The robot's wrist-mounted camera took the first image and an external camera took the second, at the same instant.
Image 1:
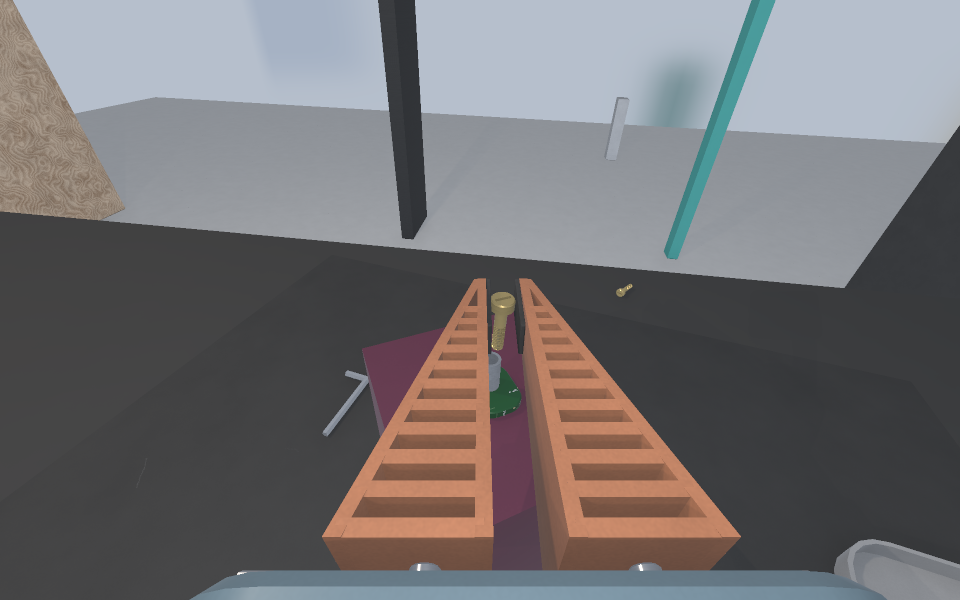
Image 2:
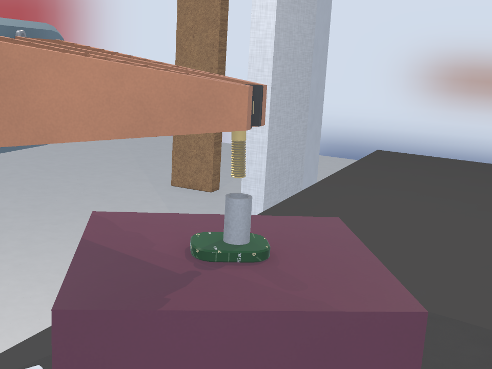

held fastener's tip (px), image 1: (497, 346)
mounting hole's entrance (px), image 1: (490, 358)
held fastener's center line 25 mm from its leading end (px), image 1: (503, 298)
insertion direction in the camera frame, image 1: [-0.03, 0.81, 0.59]
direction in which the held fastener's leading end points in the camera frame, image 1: [-0.06, 0.78, 0.62]
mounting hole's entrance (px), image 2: (239, 196)
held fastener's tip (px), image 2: (238, 176)
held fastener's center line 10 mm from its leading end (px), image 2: (238, 146)
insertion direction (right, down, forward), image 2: [-0.06, 0.97, 0.22]
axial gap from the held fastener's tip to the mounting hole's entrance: 7.1 mm
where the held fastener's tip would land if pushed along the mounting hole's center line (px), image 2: (237, 197)
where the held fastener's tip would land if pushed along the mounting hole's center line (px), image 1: (496, 358)
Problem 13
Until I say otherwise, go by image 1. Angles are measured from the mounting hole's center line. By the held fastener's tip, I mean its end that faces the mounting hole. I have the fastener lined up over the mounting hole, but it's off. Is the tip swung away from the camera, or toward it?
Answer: Away from the camera.
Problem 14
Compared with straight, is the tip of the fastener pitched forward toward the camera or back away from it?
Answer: The tip is pitched back away from the camera.
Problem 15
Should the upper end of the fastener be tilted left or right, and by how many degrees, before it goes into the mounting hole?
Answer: Left, 2.1 degrees
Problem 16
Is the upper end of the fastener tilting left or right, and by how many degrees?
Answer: Right, 2.1 degrees
